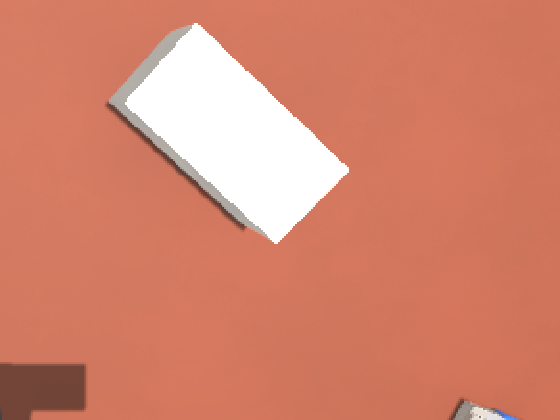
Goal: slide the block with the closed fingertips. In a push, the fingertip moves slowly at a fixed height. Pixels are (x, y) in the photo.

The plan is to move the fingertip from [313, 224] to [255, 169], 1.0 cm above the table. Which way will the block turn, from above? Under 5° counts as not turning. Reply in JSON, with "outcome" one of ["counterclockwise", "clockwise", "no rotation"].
{"outcome": "no rotation"}
